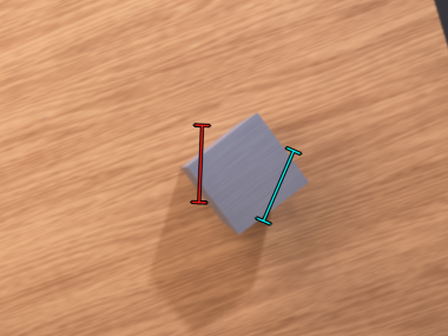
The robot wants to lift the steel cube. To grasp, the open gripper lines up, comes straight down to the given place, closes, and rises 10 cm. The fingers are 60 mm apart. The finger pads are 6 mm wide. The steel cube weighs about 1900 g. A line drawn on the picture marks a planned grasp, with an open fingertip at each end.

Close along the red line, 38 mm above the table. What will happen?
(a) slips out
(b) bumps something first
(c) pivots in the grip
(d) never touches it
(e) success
a
